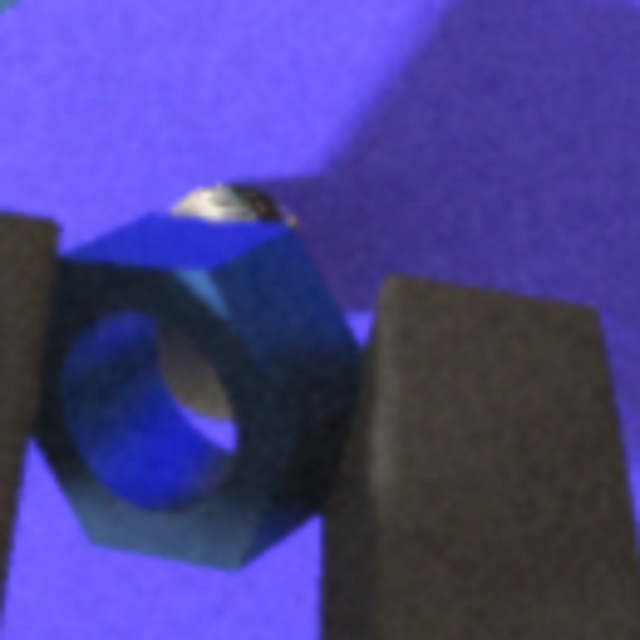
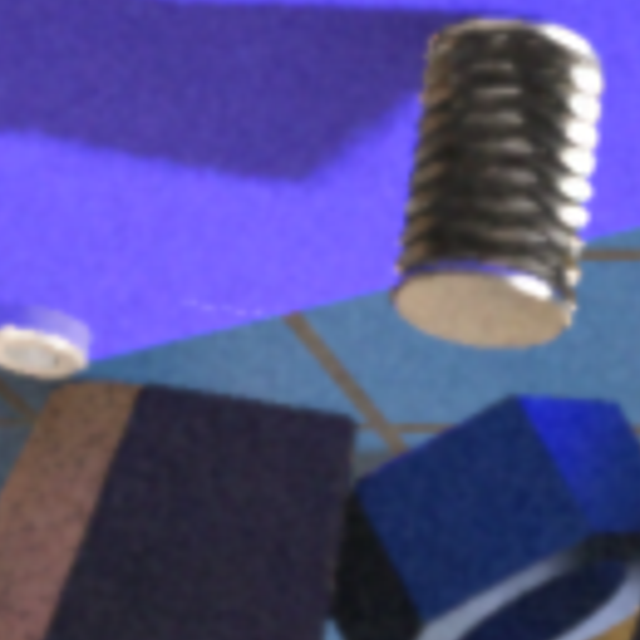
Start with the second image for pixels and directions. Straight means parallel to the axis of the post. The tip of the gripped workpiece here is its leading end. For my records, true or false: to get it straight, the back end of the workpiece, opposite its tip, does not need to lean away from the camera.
False

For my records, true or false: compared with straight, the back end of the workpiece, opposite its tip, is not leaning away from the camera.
True

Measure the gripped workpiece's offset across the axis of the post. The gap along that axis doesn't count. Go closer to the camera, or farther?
Closer.

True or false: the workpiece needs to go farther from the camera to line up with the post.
False

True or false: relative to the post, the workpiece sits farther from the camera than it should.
True

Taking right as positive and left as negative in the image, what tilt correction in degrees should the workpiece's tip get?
34°

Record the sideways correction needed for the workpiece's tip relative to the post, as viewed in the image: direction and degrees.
Right, 34°
